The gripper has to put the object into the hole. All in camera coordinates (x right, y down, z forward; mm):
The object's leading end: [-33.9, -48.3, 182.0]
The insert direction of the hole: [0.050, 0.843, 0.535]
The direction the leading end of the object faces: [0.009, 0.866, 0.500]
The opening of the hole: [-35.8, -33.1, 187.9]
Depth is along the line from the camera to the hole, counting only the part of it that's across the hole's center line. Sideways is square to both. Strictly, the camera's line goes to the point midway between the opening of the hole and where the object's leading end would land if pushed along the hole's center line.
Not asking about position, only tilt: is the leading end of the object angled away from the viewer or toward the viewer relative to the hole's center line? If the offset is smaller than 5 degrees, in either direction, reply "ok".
ok
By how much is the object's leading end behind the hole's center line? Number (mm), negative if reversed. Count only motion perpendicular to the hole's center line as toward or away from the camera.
2.4
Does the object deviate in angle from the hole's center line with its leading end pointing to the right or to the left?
Left
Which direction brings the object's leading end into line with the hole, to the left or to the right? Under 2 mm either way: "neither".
Left
